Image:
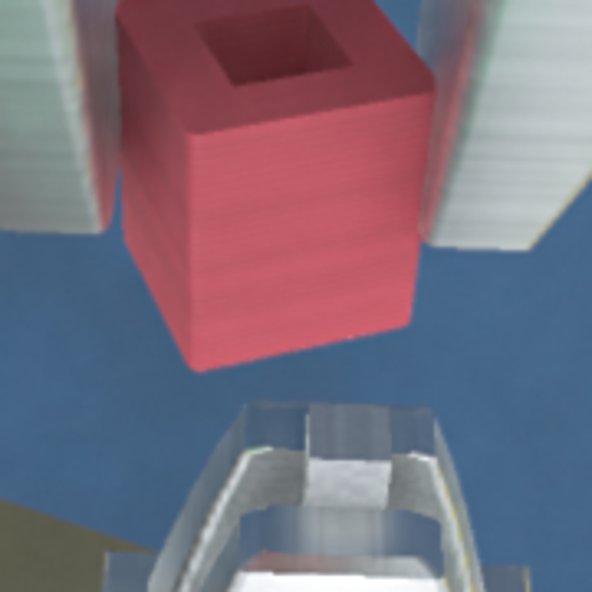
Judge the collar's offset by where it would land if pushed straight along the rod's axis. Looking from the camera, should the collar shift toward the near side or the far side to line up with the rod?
Far side

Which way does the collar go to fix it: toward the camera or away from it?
Away from the camera, 5 mm.

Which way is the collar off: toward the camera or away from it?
Toward the camera, 5 mm.

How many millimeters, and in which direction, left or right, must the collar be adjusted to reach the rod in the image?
7 mm, right

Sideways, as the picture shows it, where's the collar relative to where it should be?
Too far left

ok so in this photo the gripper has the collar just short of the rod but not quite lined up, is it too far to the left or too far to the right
too far to the left

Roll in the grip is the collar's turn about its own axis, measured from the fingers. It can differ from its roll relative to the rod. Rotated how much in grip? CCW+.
+22°

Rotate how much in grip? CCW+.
-22°

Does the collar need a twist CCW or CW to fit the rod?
It needs a 22° twist CW.

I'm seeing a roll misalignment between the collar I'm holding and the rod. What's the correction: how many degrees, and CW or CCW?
22° CW
